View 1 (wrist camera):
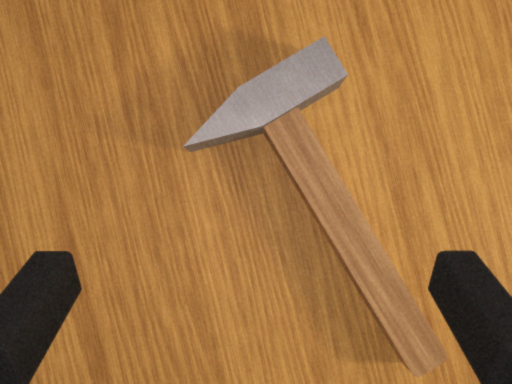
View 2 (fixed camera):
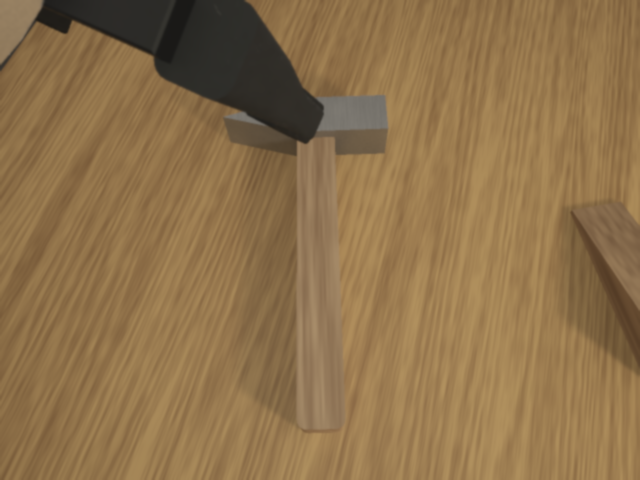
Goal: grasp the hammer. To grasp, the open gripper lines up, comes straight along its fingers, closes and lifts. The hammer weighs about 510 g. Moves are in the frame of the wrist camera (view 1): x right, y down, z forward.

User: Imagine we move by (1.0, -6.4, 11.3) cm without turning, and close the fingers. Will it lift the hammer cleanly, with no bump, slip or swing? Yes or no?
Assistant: No

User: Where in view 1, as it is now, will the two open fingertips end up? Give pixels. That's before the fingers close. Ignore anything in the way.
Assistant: (184, 120) and (361, 120)

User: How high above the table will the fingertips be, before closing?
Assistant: 2.9 cm
